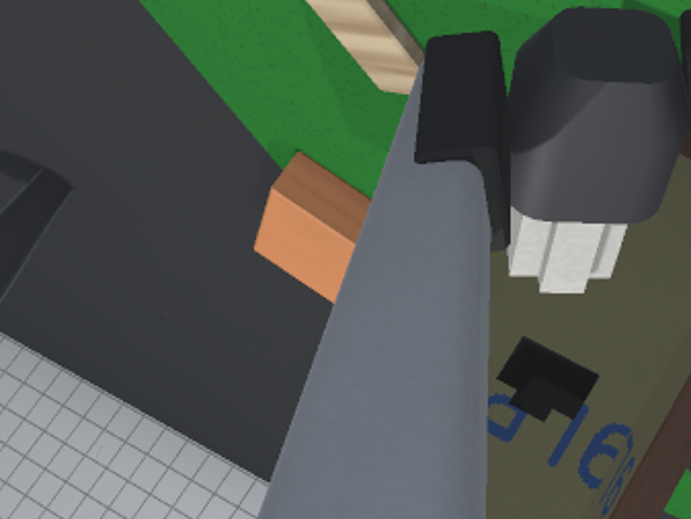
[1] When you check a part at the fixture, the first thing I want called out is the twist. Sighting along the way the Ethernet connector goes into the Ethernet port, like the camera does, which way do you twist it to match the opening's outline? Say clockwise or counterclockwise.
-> clockwise
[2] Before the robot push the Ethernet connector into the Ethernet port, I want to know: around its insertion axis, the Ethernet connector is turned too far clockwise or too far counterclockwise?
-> Too far counterclockwise
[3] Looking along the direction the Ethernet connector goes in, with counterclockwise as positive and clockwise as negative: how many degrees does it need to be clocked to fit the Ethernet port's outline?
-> -34°
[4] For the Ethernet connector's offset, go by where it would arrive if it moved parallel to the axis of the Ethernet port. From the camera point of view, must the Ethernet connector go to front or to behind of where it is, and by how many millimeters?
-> To front, 1.2 mm
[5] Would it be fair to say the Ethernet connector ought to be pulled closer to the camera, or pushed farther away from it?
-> pulled
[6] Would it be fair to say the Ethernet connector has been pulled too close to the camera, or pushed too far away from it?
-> pushed
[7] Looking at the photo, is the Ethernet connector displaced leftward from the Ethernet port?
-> No
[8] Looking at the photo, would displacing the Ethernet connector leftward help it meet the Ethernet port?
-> Yes
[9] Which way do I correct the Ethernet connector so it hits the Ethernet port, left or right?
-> left
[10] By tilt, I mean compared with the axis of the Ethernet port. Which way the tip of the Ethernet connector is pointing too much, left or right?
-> It points too much to the left.
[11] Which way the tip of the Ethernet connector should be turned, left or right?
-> It should be turned to the right.
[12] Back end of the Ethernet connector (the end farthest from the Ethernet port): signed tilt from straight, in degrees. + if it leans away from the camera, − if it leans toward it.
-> 8°
